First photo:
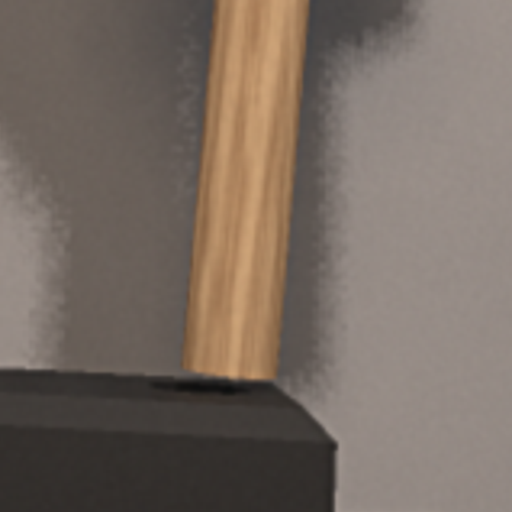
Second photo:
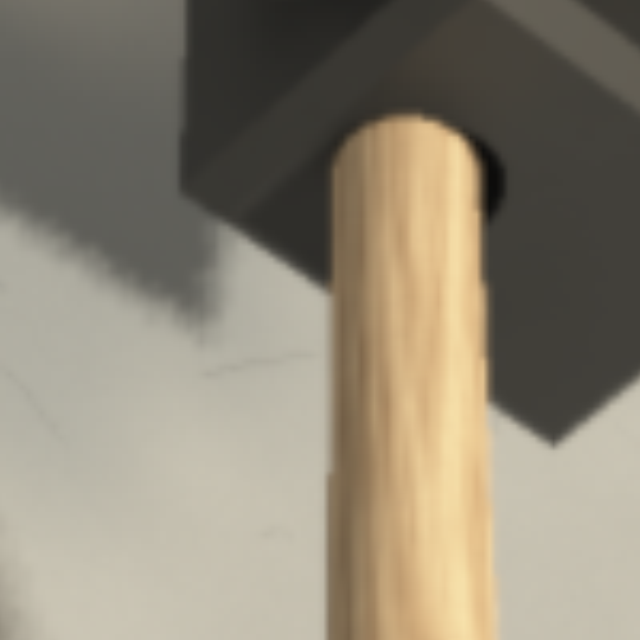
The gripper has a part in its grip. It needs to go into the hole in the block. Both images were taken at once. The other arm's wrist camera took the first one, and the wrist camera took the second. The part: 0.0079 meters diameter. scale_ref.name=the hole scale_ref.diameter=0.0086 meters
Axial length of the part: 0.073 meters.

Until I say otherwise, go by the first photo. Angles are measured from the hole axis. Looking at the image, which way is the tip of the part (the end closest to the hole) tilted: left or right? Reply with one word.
left
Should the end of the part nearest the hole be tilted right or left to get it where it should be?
right
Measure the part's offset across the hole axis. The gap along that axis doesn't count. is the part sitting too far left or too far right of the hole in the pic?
too far right
